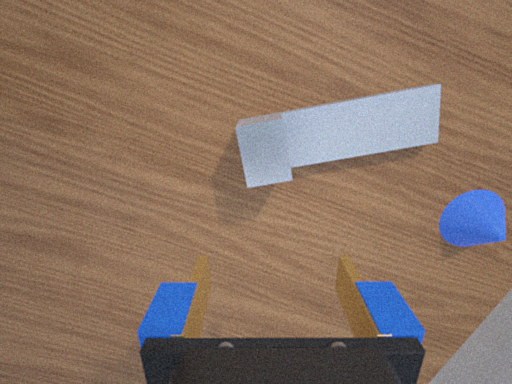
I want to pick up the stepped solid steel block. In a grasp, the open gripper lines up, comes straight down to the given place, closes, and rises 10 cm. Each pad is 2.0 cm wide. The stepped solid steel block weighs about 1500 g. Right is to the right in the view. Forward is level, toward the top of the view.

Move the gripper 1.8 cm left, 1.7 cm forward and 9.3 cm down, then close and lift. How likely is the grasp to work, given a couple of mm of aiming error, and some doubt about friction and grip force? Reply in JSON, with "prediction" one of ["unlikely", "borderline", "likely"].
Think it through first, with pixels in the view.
Open fingertips: [204, 179] and [284, 178]
Their height above the table: 5.5 cm
Way in: clear.
Between the pads: nothing. They close 0.5 cm short of it.
Answer: {"prediction": "unlikely"}
